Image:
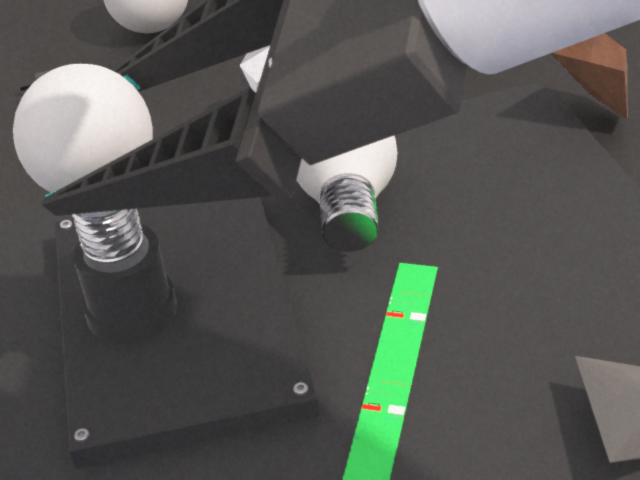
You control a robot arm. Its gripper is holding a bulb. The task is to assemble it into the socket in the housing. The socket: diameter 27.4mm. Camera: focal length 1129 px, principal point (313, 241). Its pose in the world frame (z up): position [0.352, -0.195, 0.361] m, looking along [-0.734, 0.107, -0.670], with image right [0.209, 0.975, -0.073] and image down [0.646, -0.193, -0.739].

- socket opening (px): (116, 249)
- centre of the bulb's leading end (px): (113, 243)
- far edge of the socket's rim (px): (110, 229)
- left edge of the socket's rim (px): (83, 257)
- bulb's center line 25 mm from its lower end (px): (100, 197)
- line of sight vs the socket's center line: 49°
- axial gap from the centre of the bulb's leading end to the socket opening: 3.3 mm
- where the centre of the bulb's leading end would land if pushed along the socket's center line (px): (114, 249)
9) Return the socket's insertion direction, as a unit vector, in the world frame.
[0.00, 0.00, -1.00]
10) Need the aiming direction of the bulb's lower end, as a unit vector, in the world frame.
[0.00, 0.00, -1.00]
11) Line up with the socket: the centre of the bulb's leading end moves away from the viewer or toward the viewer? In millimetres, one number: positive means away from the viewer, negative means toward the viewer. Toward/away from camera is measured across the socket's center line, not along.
-0.3
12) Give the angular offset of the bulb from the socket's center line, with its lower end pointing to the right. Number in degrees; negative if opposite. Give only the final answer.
0
